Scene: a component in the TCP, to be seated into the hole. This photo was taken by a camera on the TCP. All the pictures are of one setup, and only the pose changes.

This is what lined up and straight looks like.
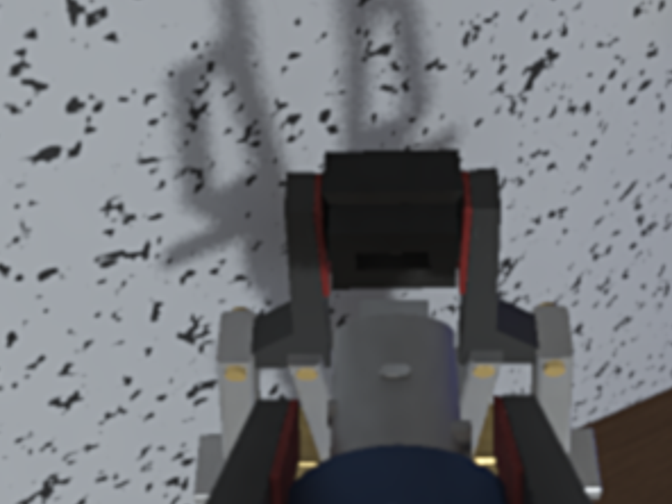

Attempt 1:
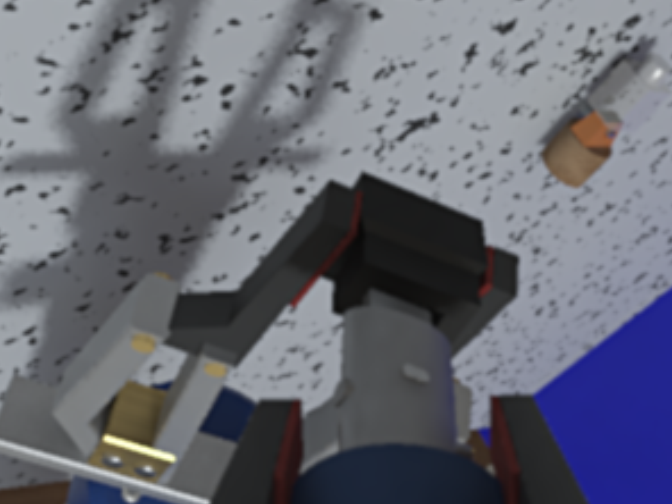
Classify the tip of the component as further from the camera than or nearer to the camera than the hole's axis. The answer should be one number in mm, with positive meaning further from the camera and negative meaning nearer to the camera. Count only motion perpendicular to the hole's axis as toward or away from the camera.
-3

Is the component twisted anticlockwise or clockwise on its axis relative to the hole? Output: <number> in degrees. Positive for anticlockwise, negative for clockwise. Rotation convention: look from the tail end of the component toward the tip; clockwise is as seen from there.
-1.4

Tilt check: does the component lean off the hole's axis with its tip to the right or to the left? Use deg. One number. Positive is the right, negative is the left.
0.0

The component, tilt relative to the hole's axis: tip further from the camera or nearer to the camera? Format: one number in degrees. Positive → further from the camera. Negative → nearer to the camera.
-0.1

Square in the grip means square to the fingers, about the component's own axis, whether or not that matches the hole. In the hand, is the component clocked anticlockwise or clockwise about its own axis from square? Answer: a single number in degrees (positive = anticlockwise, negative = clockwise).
-29.5
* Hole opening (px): (406, 309)
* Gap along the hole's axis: 2 mm

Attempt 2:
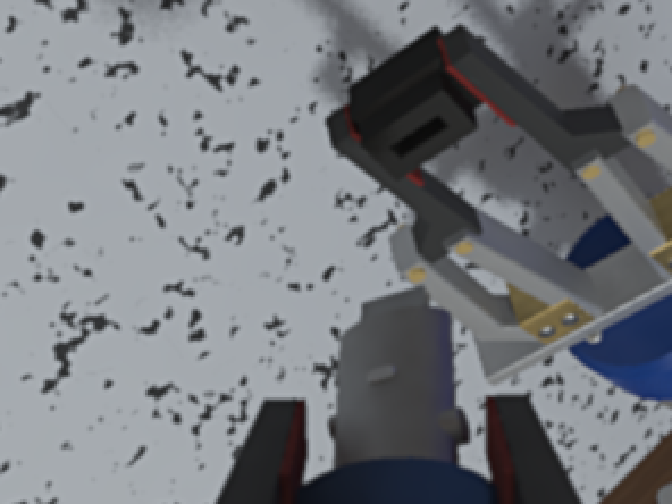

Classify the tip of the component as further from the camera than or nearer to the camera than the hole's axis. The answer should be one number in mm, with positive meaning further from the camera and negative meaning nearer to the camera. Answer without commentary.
-11

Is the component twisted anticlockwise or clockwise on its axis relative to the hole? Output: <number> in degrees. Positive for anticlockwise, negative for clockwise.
-15.2

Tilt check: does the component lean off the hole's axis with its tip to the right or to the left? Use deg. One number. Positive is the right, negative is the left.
2.7

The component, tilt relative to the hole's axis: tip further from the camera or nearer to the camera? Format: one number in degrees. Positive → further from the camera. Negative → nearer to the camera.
-1.6

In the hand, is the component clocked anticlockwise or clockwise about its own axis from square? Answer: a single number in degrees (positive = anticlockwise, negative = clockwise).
22.6
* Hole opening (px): (419, 137)
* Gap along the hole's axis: 58 mm

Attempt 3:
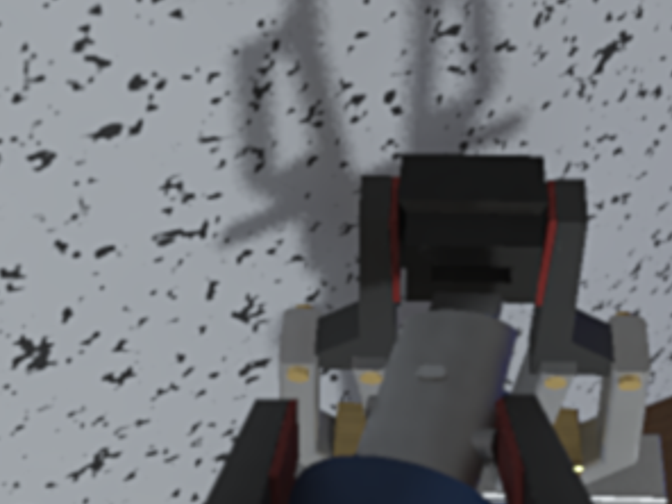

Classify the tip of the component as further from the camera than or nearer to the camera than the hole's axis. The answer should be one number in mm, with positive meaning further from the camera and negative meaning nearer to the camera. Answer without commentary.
2

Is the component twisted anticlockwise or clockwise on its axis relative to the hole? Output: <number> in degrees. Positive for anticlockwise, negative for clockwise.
13.1

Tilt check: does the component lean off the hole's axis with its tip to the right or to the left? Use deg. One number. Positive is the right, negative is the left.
13.6

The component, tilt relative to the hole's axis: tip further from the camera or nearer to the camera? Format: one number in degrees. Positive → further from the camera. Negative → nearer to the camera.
-3.5

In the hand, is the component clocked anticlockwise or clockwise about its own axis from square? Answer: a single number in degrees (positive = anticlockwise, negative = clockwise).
13.9
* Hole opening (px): (472, 275)
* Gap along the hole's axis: 4 mm

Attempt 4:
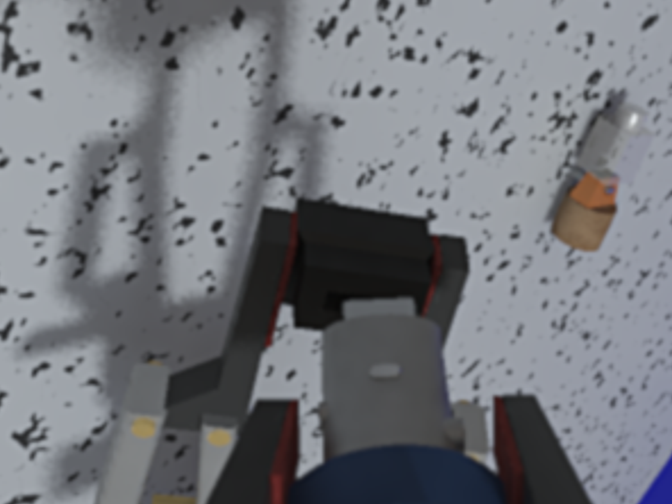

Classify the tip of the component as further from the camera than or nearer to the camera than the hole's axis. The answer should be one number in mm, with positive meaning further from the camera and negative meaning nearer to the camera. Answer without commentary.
-4

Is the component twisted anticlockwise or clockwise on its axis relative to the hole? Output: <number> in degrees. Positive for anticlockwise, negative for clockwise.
14.0

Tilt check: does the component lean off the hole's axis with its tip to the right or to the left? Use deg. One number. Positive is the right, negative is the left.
3.1

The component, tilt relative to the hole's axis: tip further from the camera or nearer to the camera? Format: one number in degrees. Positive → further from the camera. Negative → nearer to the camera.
-10.7

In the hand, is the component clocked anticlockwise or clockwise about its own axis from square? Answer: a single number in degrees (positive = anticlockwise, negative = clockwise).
-0.3
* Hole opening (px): (362, 305)
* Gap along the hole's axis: 7 mm

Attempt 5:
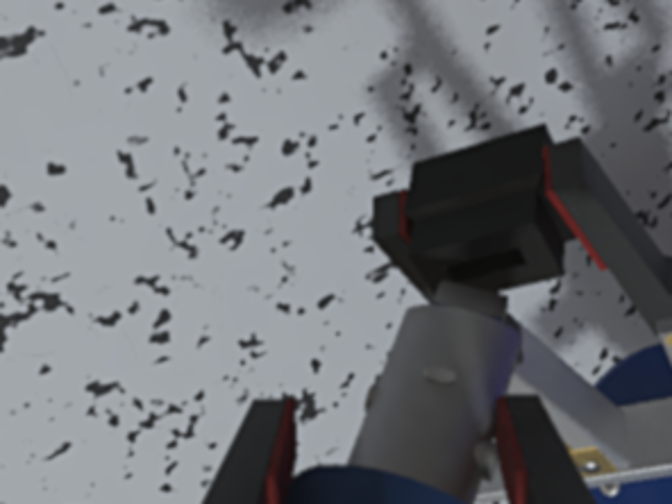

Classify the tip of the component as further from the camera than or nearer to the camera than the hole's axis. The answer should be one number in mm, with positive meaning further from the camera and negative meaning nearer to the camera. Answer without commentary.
2

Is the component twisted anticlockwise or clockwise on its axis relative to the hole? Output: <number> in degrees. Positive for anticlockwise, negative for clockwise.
-26.1

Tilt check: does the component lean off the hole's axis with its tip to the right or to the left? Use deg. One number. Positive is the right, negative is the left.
10.0

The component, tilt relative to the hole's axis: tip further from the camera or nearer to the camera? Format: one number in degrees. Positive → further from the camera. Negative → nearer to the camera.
-6.2

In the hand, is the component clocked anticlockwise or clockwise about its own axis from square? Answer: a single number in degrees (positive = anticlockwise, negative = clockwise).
1.8
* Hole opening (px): (485, 266)
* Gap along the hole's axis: 4 mm

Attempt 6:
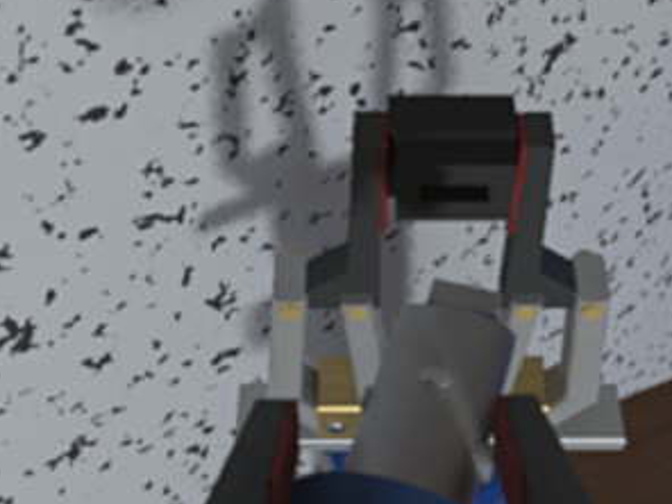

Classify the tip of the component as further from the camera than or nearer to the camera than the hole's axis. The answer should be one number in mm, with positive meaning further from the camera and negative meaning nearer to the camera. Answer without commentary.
-3

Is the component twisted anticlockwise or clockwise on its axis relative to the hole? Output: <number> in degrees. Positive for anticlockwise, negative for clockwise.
0.5

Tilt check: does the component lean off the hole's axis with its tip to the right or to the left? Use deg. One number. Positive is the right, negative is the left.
18.5

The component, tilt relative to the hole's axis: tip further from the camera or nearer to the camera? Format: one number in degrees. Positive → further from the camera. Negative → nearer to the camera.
-11.5

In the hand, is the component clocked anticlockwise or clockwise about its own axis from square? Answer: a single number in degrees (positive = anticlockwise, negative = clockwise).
1.3
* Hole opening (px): (454, 194)
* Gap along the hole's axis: 30 mm

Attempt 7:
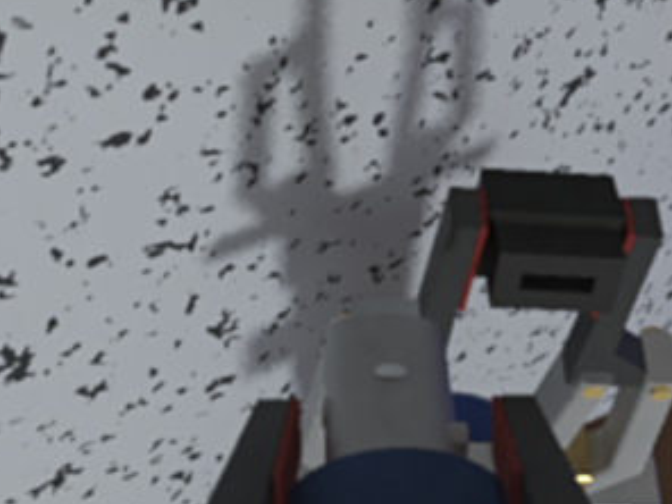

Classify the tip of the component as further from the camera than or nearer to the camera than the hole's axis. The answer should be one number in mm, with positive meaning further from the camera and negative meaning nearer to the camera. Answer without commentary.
-8

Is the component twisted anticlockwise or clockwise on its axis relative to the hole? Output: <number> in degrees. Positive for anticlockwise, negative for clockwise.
1.0

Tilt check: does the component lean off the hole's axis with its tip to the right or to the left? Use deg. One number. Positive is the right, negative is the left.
-1.2

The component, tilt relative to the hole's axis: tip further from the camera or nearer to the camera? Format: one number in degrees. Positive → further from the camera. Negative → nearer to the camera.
-0.6

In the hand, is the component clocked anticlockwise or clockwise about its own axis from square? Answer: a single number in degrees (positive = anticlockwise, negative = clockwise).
-4.8
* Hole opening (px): (557, 284)
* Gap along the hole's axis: 8 mm
